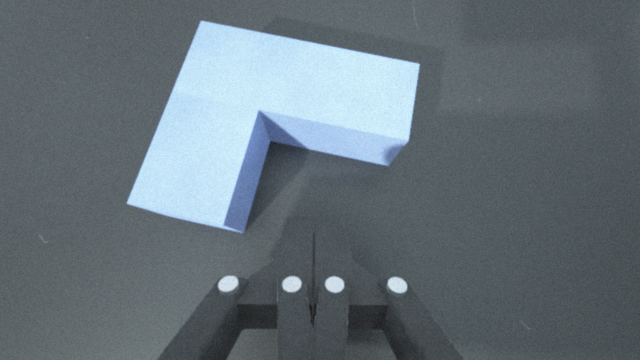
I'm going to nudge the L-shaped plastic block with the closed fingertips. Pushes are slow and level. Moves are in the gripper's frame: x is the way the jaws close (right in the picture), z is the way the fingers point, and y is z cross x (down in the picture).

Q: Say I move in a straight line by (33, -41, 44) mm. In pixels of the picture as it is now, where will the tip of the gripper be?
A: (399, 77)

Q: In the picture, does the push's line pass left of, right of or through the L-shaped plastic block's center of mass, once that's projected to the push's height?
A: Right of it

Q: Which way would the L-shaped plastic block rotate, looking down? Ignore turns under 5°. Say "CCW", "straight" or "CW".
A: CCW

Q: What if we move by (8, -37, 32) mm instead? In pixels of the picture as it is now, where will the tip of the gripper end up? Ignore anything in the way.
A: (339, 94)
